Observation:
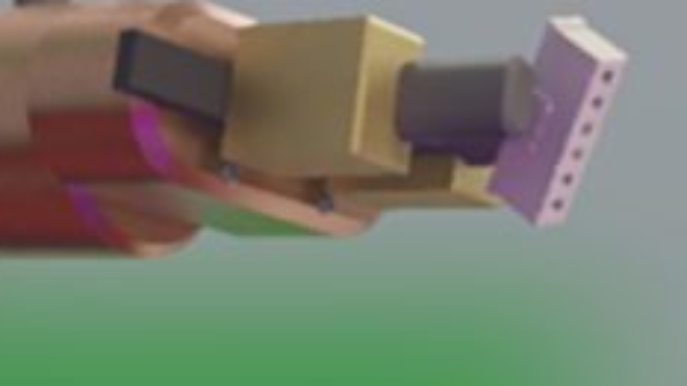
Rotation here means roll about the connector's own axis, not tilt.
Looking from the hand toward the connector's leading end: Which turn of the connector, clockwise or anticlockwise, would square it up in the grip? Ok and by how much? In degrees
anticlockwise, 19°
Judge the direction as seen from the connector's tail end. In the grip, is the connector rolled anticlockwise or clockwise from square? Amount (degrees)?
clockwise, 19°
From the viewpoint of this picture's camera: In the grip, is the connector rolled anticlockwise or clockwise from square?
anticlockwise
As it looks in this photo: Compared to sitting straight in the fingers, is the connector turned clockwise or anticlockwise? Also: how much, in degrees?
anticlockwise, 19°
